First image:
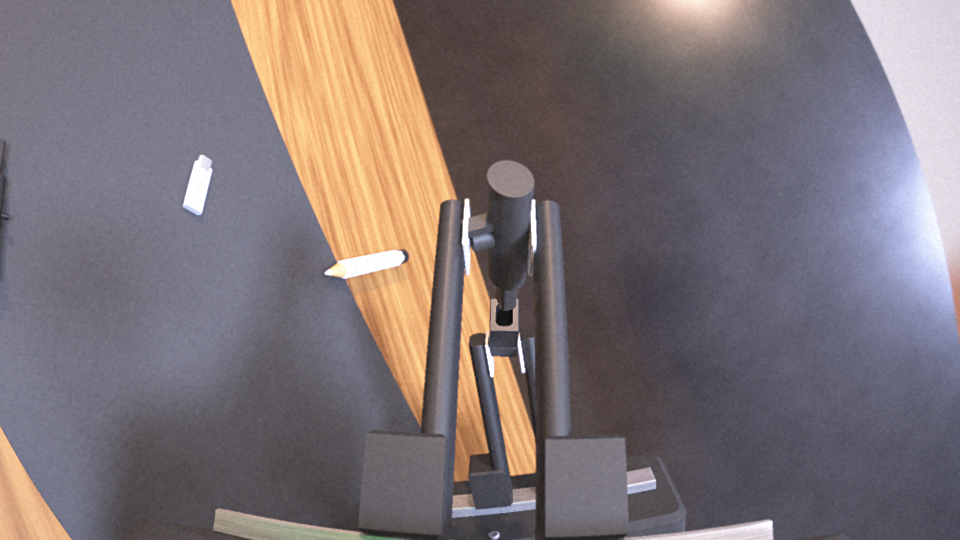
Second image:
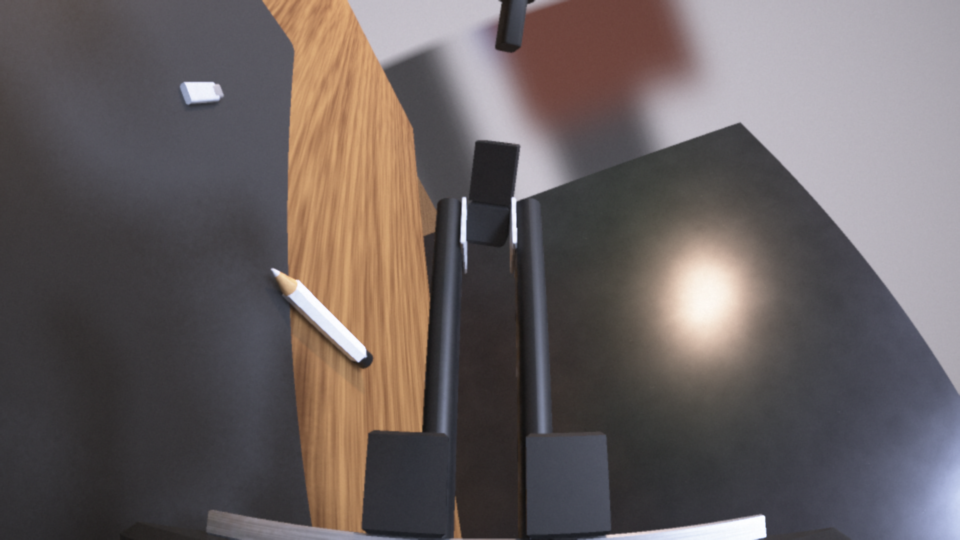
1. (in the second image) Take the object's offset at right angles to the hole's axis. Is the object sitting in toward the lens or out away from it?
in
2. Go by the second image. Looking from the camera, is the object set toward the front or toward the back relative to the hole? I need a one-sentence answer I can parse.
It is set toward the front.
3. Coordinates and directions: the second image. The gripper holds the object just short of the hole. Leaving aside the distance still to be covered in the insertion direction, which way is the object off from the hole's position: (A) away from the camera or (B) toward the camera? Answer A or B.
B
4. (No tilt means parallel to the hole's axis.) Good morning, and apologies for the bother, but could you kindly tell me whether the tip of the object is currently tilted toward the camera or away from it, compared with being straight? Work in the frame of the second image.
Toward
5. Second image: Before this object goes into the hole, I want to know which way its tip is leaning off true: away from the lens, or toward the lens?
Toward the lens
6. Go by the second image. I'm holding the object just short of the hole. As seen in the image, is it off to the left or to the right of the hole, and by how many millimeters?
To the left, 0.8 mm
